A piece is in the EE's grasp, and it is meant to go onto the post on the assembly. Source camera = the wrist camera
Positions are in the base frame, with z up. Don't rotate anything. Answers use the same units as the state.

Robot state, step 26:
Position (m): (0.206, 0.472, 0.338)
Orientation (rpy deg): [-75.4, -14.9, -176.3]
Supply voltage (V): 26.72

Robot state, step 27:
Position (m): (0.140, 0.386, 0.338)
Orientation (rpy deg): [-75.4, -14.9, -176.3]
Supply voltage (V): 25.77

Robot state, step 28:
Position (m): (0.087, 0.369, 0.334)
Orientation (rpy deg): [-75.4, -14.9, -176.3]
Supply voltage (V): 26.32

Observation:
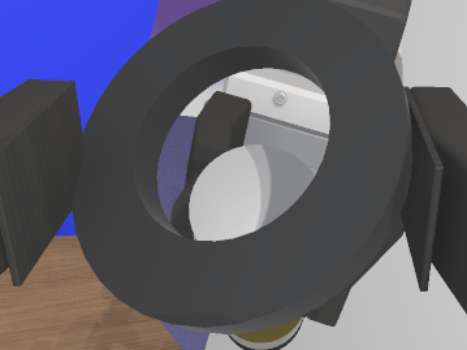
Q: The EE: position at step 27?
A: (0.140, 0.386, 0.338)
